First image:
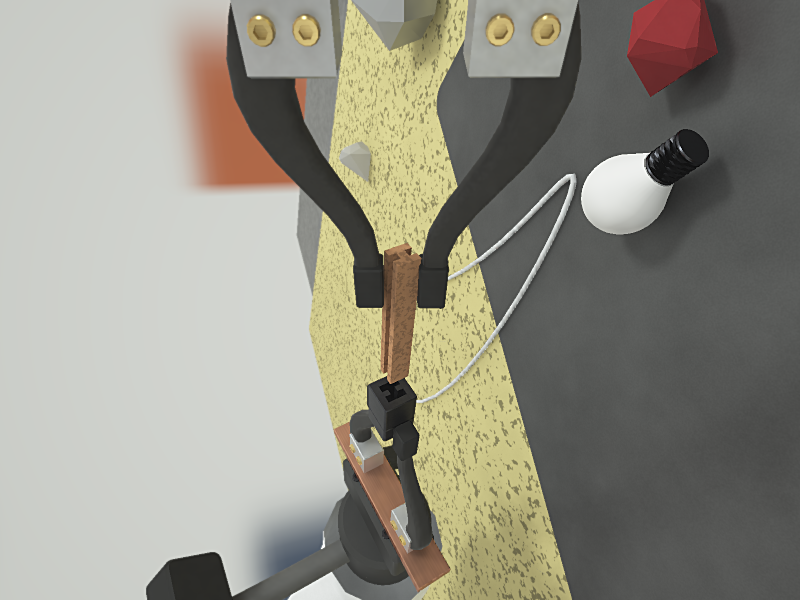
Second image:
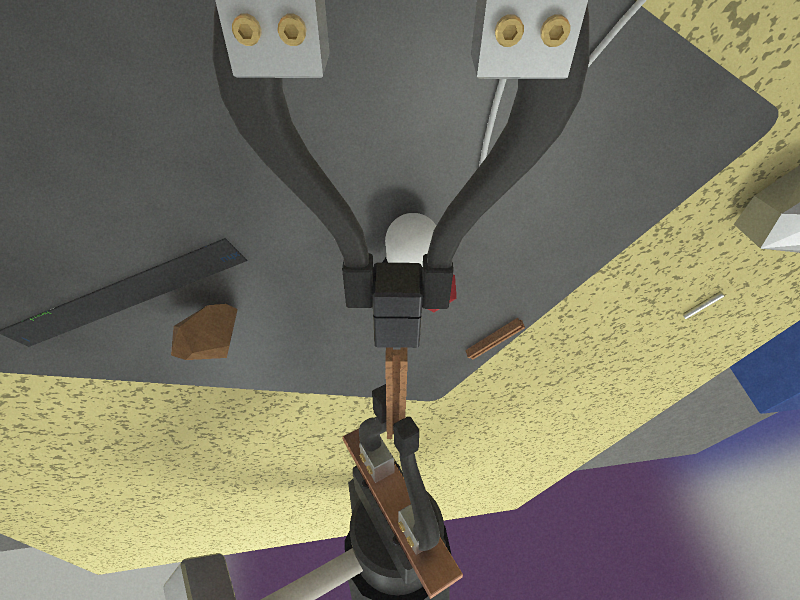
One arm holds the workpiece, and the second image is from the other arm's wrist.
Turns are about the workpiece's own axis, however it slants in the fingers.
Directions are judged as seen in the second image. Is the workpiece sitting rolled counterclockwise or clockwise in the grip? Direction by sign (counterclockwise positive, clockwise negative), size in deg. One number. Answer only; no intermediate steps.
-31
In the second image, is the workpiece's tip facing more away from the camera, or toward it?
Toward
